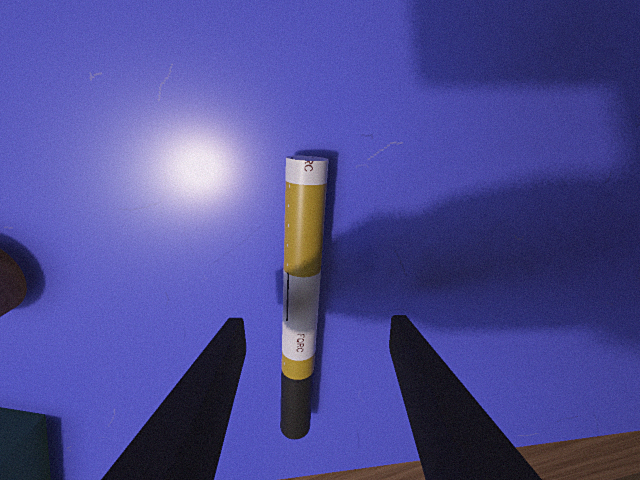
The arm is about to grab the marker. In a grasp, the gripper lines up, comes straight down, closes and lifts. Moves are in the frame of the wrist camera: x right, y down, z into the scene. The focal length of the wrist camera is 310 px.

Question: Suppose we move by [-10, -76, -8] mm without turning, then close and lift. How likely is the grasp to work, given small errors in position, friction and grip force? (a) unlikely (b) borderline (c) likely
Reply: a

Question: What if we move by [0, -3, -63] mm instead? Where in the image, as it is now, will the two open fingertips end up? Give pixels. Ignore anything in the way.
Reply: [159, 425] and [469, 419]

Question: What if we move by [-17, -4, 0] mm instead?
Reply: [200, 322] and [345, 320]
